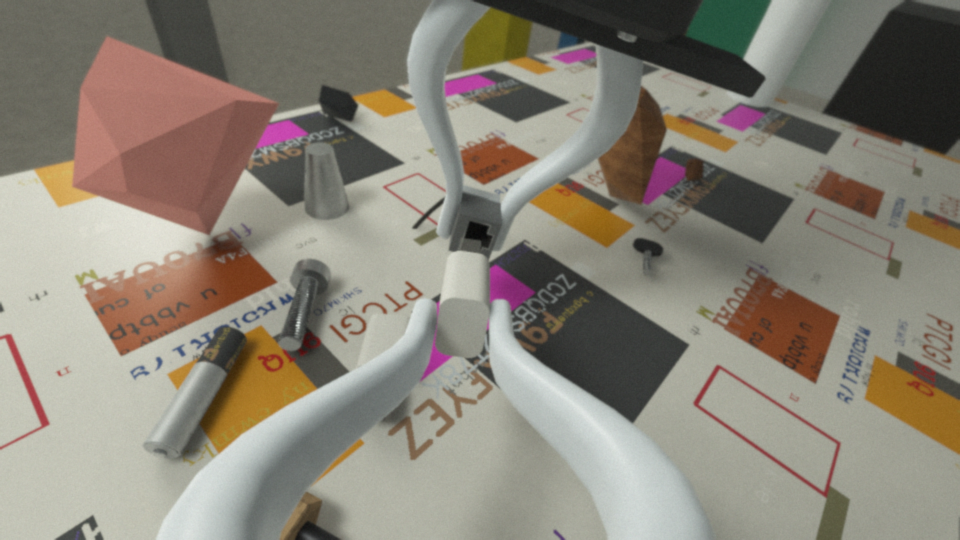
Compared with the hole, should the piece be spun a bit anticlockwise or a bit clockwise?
clockwise
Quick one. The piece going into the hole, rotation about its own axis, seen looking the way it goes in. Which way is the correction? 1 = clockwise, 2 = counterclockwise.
1
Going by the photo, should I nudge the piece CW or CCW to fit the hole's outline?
Nudge it 8.2° CW.
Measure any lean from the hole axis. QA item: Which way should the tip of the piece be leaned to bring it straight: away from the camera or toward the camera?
The tip should be leaned 6.6° toward the camera.
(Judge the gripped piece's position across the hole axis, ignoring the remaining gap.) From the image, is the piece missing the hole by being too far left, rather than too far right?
Yes
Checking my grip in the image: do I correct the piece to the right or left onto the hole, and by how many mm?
Right, 2 mm
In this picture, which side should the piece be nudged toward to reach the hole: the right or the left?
It should be nudged toward the right.
